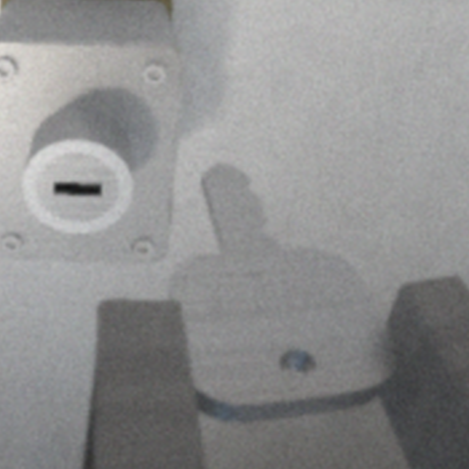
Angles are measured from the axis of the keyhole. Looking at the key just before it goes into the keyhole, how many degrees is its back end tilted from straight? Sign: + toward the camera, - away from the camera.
-3°
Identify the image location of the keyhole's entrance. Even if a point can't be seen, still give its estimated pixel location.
(77, 188)
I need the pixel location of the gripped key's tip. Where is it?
(222, 169)
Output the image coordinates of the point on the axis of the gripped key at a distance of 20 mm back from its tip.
(249, 244)
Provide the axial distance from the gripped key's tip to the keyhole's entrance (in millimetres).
2
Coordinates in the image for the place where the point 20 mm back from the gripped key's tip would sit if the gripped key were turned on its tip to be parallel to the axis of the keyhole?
(246, 240)
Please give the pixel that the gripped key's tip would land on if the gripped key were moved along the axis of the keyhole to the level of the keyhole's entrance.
(220, 163)
